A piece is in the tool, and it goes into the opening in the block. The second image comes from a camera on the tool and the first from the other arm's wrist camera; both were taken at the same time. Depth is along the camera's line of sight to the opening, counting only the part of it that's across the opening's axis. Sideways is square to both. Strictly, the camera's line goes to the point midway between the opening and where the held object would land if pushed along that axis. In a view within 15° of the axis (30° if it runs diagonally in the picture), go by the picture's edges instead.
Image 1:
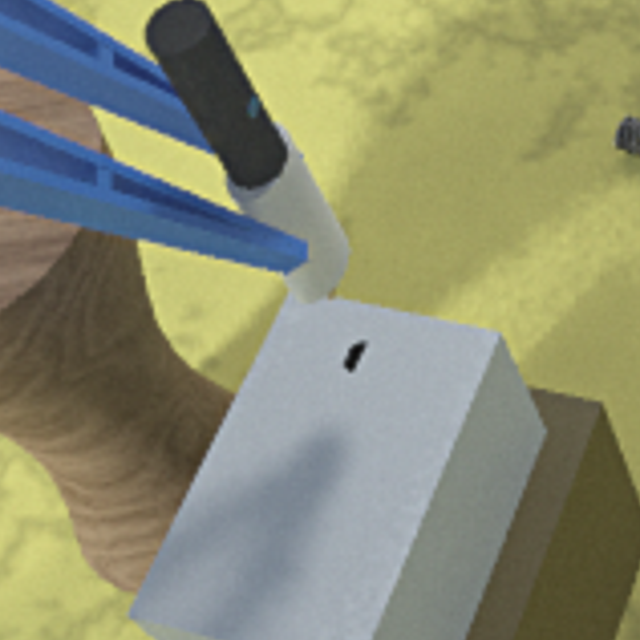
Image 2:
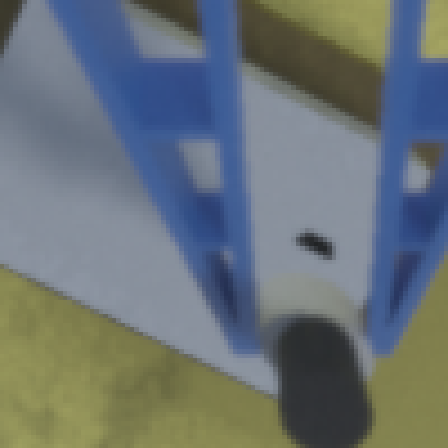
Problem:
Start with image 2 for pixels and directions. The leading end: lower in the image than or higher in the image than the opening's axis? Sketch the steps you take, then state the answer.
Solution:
Leading end at [307, 300], opening at [316, 244]
Gap along the axis ≈ 21.2 mm
Pushed straight in, it lands at [302, 270]
Its miss has a component of 26.4 px toward the bottom of the picture
Scale that way ≈ 7.77 px/mm
Offset = 26.4 / 7.77 = 3.4 mm
So: Lower
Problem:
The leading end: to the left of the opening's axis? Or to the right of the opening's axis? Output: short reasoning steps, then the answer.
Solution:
Leading end at [307, 300], opening at [316, 244]
Gap along the axis ≈ 21.2 mm
Pushed straight in, it lands at [302, 270]
Its miss has a component of 14.0 px to the left
Scale that way ≈ 7.77 px/mm
Offset = 14.0 / 7.77 = 1.8 mm
So: Left
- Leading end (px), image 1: [331, 285]
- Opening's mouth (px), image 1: [353, 356]
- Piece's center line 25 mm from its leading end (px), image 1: [269, 179]
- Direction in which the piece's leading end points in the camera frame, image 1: [0.11, 0.54, 0.84]
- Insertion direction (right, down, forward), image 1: [0.11, 0.54, 0.84]
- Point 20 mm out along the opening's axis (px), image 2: [322, 270]
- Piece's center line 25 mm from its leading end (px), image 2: [314, 344]
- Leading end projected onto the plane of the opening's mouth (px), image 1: [377, 361]
